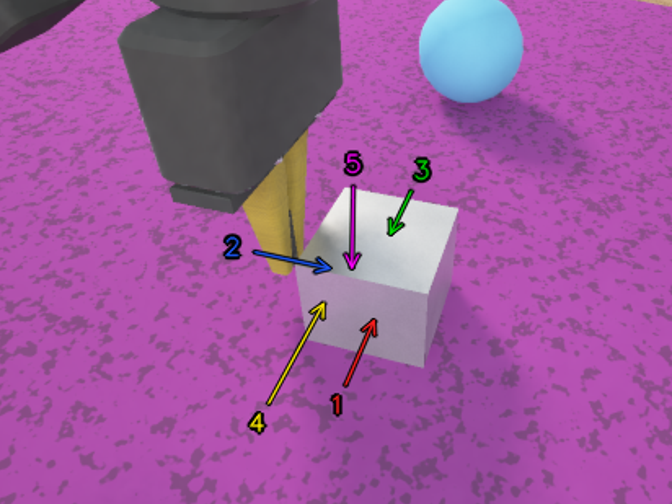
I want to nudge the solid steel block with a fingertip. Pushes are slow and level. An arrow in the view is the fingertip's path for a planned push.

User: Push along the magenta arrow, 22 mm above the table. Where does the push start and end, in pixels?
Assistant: From (353, 186) to (351, 267)

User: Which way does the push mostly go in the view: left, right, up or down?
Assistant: down

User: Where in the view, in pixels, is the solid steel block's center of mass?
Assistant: (382, 274)

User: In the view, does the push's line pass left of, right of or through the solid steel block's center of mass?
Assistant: Left of it

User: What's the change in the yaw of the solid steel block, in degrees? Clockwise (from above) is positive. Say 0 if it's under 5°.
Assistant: -39
